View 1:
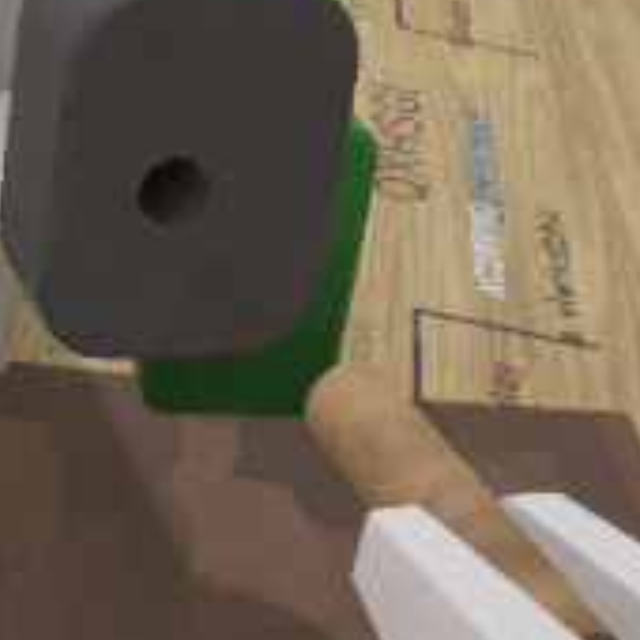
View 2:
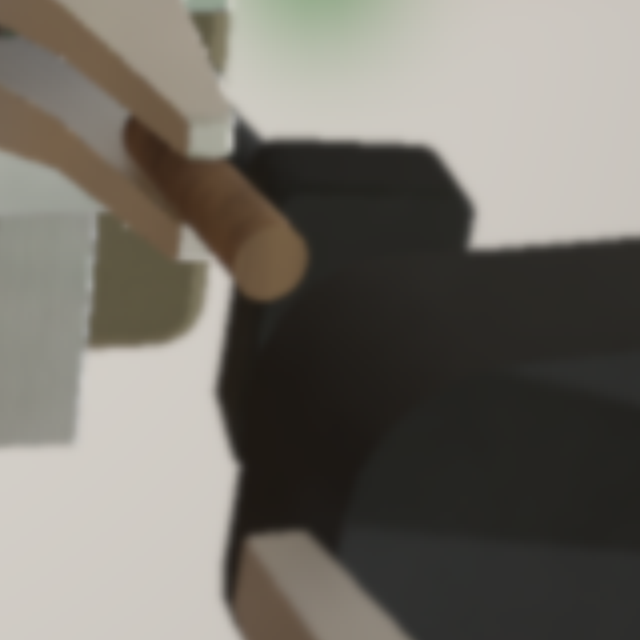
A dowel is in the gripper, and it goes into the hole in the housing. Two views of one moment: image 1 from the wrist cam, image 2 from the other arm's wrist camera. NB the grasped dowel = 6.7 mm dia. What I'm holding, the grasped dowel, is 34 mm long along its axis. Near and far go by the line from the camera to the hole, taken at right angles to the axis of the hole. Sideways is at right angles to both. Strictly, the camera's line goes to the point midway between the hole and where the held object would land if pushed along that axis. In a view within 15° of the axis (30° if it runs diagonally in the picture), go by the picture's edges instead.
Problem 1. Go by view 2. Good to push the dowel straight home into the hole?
Yes. It's lined up and straight, so slide it straight in.
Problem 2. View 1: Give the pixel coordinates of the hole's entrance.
[173, 193]
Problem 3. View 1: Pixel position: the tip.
[347, 400]
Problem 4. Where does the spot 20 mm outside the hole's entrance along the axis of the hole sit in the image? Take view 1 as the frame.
[252, 286]
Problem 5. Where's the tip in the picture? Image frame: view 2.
[270, 263]
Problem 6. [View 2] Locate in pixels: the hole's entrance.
[468, 487]
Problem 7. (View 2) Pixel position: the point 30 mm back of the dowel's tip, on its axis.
[166, 147]
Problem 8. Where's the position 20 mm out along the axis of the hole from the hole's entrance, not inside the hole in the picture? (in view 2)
[357, 361]
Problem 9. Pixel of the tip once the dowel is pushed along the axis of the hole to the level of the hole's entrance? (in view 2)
[468, 486]
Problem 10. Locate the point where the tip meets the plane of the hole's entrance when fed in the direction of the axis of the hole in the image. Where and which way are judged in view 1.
[174, 193]
